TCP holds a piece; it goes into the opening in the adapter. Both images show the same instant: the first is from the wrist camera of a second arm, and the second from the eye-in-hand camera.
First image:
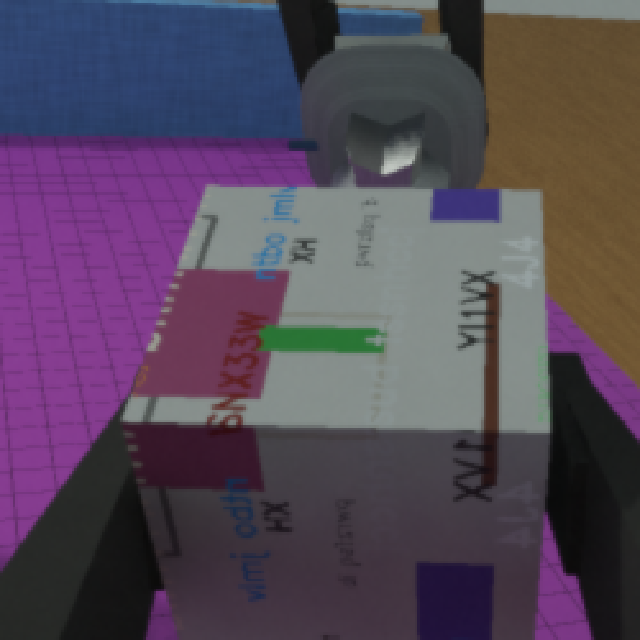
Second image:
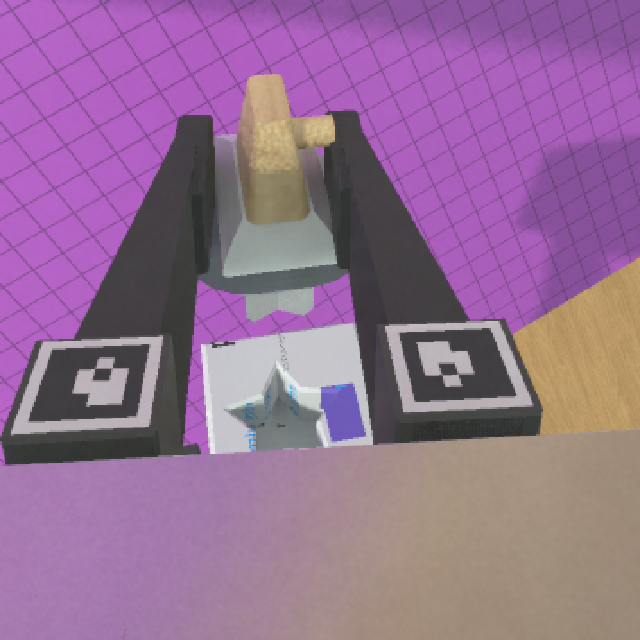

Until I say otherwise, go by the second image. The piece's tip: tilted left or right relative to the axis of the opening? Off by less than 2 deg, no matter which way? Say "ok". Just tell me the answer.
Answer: ok
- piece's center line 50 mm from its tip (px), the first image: (400, 89)
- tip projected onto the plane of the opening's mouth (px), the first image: (358, 370)
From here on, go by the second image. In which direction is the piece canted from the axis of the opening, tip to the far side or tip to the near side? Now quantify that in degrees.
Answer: 0 deg
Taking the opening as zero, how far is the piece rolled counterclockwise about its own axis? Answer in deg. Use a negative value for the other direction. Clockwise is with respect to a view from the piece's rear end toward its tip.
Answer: -1
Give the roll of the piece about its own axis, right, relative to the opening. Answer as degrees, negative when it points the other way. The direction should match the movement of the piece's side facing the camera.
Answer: -1
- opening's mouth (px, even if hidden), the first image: (367, 354)
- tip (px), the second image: (274, 291)
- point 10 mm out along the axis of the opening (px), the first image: (372, 319)
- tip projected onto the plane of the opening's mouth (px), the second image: (277, 405)
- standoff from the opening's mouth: 55.6 mm
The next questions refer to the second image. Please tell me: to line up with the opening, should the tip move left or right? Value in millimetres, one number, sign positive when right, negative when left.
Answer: 2.1
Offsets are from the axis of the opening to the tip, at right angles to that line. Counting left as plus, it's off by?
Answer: 2.1 mm
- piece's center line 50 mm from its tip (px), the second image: (270, 145)
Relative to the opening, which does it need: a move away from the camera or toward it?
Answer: toward
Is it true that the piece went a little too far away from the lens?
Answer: Yes
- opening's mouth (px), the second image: (285, 416)
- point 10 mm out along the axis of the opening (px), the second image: (284, 398)
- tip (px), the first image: (384, 198)
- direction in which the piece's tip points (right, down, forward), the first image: [-0.06, 0.65, -0.75]
